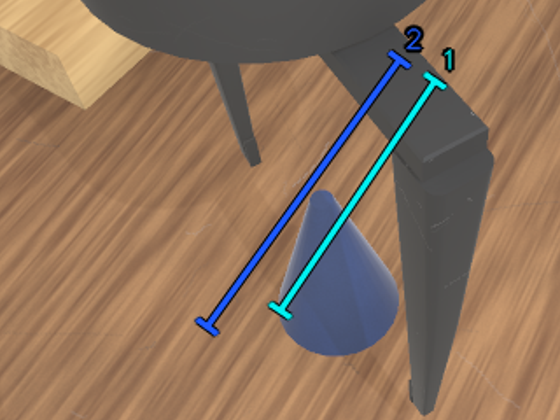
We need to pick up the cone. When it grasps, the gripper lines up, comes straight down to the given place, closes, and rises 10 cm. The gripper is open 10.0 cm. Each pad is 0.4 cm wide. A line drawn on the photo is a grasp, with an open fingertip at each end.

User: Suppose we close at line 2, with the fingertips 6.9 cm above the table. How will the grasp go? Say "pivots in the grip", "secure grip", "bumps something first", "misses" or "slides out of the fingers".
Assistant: misses
